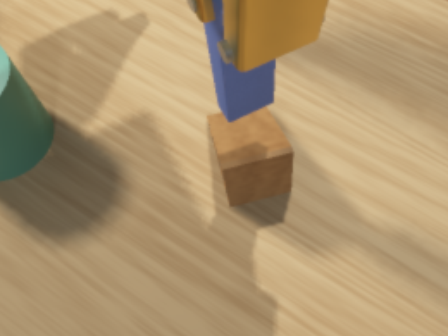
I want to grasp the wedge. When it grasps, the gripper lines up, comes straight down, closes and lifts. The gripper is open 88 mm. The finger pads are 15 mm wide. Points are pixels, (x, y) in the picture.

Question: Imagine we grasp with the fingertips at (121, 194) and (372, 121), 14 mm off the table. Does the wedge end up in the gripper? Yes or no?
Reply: Yes
